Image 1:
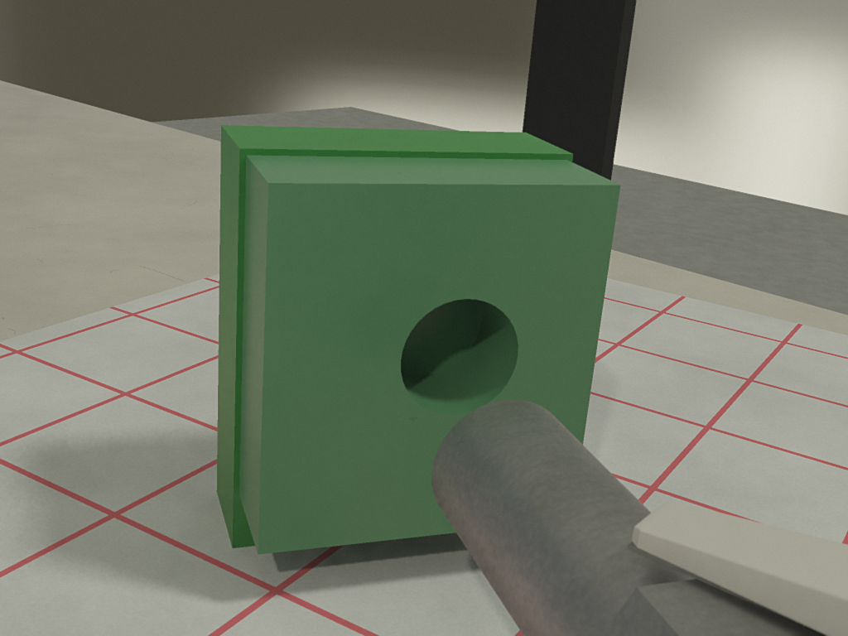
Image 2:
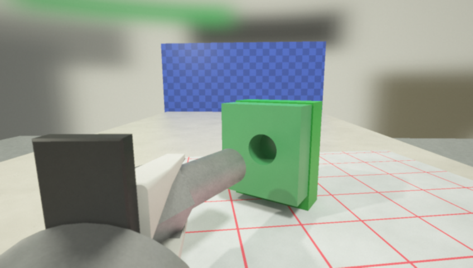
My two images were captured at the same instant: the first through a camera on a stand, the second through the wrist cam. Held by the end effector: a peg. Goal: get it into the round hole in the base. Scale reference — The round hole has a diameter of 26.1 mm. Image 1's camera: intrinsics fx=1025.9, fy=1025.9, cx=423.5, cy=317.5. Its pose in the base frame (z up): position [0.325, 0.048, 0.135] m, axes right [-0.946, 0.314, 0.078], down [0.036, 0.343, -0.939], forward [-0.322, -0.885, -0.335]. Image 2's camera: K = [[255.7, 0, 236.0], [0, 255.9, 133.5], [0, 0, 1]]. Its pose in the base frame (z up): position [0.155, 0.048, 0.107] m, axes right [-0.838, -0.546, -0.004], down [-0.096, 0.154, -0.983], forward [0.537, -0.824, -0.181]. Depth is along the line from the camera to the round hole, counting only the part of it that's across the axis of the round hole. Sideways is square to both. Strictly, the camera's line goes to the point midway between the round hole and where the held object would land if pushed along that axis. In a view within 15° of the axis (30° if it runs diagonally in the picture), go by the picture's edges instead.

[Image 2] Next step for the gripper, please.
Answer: Shift the peg 1.5 mm up in the image and 7.5 mm toward the camera. Then push it straight in.
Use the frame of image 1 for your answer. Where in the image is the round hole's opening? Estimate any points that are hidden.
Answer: (460, 358)
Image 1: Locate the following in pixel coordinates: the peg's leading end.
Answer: (496, 460)
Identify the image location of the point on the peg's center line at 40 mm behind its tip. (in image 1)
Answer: (602, 591)
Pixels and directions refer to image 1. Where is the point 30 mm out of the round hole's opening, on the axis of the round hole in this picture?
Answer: (517, 420)
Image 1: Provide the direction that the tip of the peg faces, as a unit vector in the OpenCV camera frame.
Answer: [-0.32, -0.34, 0.88]
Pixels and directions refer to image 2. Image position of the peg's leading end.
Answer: (232, 165)
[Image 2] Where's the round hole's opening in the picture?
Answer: (262, 149)
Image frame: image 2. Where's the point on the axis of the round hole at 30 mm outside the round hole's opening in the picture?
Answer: (243, 158)
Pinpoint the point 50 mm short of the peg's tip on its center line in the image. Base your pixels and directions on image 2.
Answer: (183, 187)
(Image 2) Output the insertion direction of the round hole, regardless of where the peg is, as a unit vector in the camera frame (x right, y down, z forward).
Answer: [0.55, -0.15, 0.82]
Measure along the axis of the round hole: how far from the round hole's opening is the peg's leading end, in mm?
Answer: 35.4 mm
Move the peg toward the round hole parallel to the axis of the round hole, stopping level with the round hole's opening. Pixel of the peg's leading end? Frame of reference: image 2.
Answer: (255, 154)
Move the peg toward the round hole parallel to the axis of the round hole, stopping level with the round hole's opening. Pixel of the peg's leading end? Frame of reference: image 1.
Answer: (432, 381)
